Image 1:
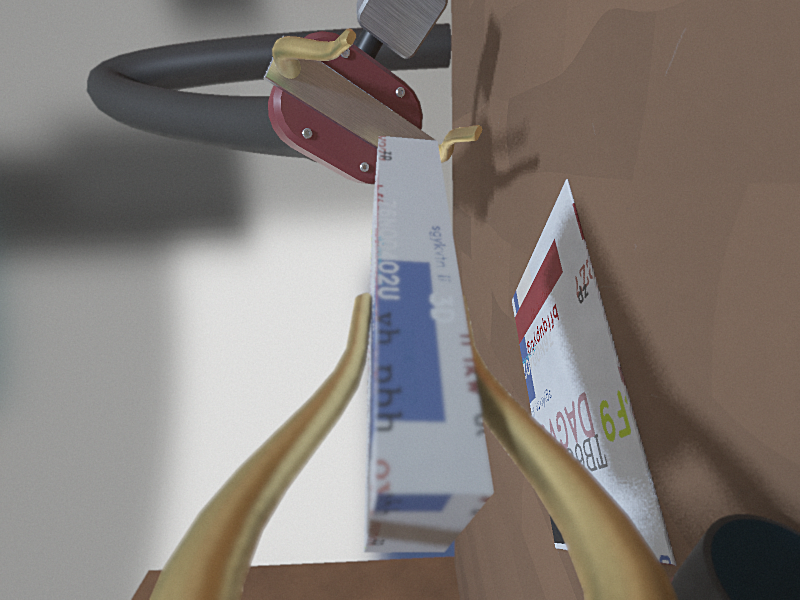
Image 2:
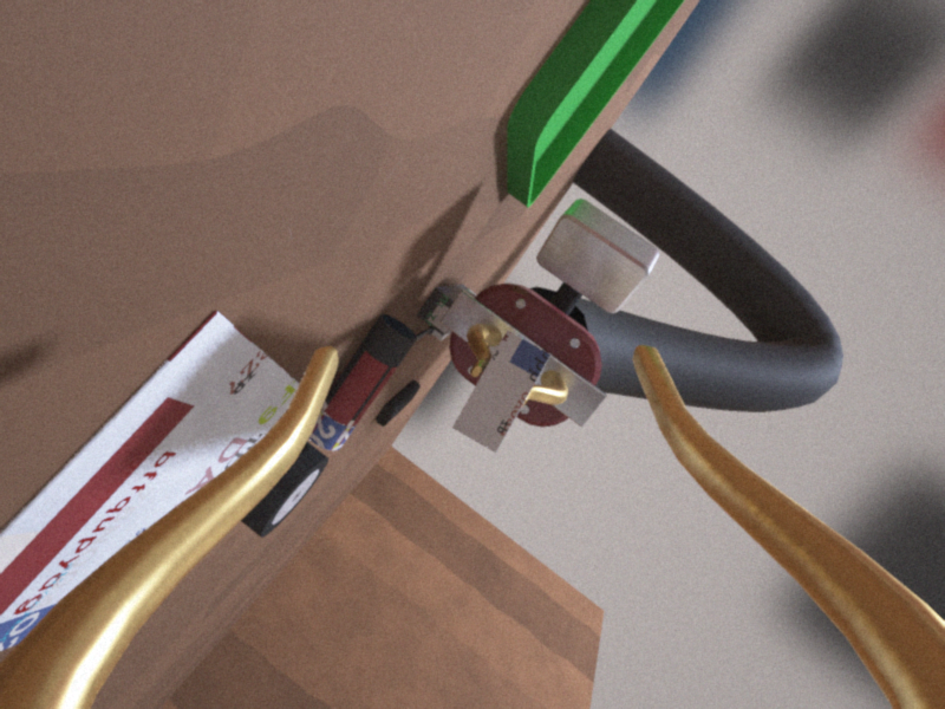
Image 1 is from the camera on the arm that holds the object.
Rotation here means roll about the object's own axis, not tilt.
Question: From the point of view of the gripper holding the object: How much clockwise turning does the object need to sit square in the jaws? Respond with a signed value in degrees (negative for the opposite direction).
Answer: -7
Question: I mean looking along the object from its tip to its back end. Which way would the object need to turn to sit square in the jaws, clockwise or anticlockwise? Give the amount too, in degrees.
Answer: Clockwise, 7°
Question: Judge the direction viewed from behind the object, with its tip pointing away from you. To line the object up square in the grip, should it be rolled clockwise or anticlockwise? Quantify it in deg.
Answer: Anticlockwise, 7°
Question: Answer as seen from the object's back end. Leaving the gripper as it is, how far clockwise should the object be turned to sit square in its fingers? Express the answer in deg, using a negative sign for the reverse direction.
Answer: -7
